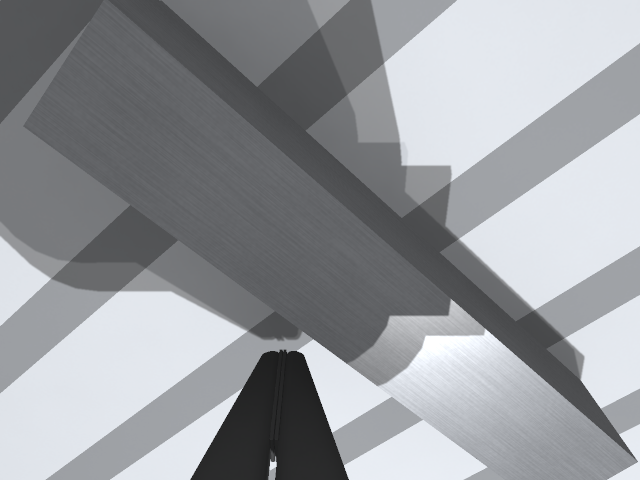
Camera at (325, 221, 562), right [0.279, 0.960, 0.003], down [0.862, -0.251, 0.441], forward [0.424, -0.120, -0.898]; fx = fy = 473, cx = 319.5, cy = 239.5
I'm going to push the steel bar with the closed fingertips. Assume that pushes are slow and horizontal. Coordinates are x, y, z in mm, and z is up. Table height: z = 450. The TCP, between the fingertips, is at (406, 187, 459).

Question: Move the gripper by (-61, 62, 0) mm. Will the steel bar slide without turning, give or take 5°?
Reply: No

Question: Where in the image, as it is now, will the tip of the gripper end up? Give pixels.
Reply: (477, 71)

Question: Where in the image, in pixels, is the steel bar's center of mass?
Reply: (380, 288)

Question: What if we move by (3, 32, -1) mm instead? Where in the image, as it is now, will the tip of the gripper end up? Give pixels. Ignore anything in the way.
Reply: (399, 338)
